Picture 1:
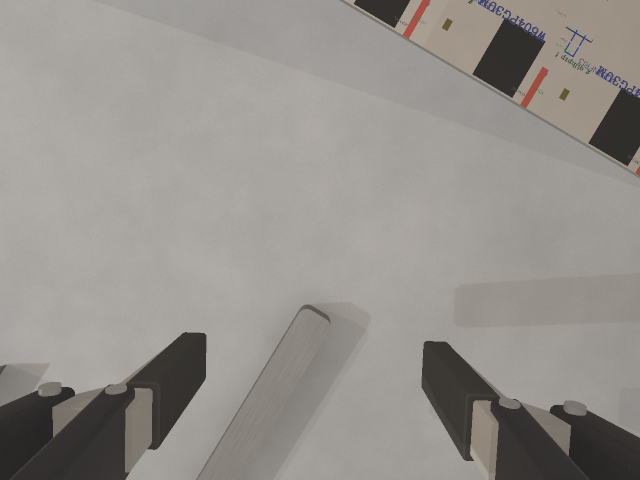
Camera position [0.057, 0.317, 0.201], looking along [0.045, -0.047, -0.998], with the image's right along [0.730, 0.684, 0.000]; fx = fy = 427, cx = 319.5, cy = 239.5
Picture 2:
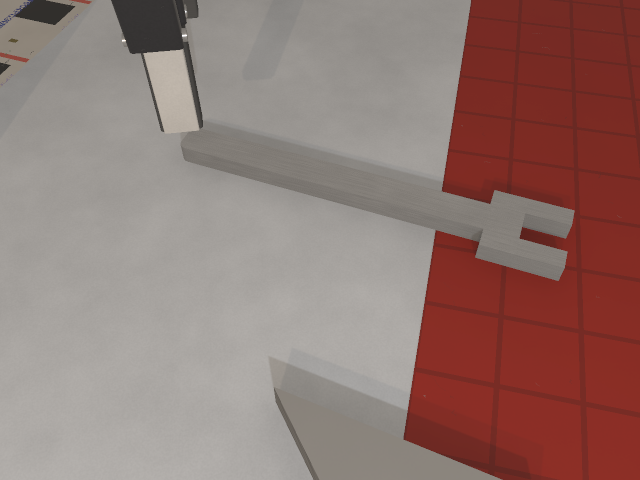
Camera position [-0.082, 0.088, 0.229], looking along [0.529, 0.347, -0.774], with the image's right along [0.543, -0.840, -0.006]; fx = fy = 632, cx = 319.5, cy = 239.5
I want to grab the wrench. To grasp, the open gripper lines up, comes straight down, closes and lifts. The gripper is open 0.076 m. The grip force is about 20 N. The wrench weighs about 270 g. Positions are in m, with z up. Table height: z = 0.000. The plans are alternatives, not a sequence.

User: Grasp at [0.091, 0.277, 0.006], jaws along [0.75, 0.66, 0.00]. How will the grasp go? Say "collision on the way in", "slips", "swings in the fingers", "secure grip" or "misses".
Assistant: swings in the fingers

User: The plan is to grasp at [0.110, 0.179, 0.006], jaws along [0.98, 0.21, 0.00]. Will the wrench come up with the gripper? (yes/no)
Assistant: yes

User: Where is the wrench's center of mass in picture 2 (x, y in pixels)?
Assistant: [380, 195]

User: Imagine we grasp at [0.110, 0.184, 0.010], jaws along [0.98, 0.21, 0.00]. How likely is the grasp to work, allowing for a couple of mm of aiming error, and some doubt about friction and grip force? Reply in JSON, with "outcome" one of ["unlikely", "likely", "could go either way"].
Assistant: {"outcome": "could go either way"}

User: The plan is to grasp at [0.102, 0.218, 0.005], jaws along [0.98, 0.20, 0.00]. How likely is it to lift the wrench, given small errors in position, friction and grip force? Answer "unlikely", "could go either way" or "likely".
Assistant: likely

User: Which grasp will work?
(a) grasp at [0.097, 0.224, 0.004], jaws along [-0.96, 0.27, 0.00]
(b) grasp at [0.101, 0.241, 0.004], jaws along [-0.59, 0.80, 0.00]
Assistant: (a)

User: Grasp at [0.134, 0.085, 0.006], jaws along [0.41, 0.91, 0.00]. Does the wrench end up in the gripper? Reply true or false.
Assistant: false

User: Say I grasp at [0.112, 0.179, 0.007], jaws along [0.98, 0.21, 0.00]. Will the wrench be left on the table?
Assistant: No.
